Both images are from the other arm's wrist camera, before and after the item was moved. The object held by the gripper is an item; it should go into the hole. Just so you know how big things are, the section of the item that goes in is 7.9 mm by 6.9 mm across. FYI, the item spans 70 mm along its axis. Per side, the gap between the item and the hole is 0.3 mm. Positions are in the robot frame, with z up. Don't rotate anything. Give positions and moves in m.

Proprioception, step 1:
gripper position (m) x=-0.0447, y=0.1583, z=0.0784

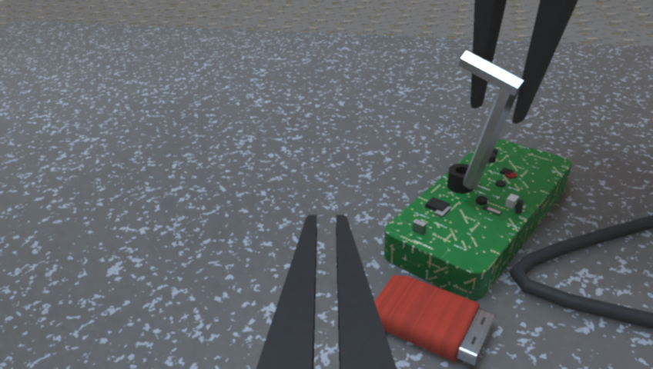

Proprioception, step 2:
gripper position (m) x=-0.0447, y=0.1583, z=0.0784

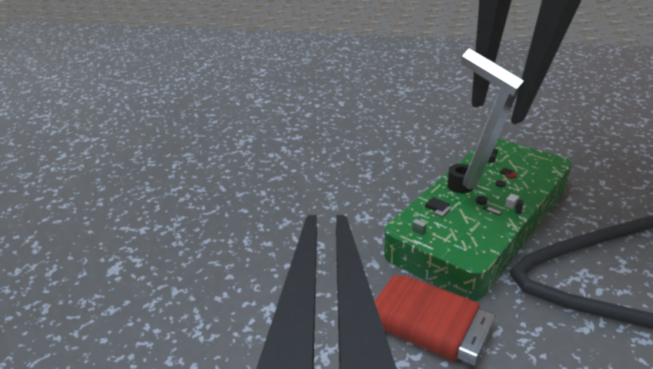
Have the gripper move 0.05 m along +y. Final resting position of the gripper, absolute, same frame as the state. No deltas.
x=-0.0447, y=0.2083, z=0.0784
